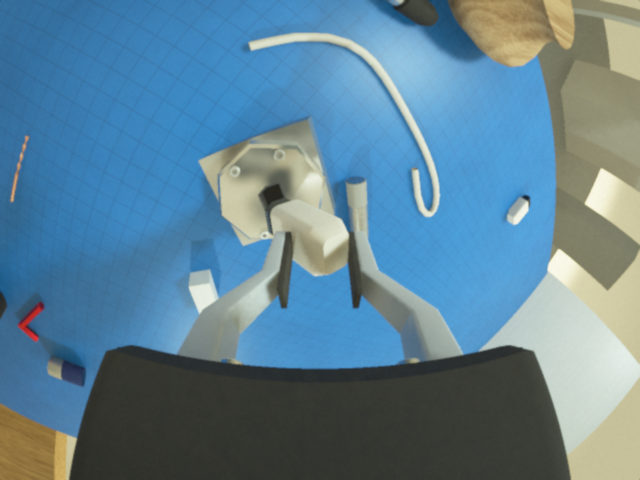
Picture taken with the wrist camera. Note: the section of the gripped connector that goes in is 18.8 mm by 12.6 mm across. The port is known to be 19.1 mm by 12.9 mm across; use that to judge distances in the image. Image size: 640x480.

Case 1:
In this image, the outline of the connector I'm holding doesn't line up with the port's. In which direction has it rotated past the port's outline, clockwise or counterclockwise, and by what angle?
Clockwise, 14°.
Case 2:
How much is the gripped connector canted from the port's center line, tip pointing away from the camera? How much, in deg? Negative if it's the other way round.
9
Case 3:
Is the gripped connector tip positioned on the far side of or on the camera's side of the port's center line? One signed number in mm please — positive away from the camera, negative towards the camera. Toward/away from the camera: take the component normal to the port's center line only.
0.8
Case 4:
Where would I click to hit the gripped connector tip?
(276, 217)
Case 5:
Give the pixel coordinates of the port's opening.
(273, 200)
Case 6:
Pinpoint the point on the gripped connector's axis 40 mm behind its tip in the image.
(324, 246)
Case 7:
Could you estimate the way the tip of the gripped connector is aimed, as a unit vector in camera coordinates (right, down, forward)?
[-0.62, -0.37, 0.69]
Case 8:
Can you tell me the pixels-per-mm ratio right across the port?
1.7
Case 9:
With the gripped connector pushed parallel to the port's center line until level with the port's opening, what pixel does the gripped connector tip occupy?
(275, 201)
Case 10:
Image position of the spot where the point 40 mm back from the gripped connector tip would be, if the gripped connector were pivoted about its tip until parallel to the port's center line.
(281, 268)
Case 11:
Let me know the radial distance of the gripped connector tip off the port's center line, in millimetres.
1.1 mm
